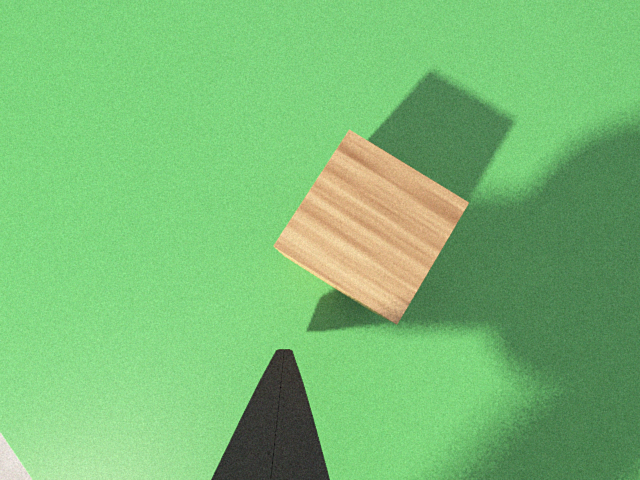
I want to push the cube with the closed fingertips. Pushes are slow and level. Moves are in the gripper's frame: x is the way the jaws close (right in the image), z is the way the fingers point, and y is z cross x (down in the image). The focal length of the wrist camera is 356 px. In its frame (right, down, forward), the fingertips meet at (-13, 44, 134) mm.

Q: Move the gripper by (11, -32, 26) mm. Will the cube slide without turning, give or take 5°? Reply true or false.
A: false

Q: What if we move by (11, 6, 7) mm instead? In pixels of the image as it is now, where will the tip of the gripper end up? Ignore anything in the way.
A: (313, 351)

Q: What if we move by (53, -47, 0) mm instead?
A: (452, 256)
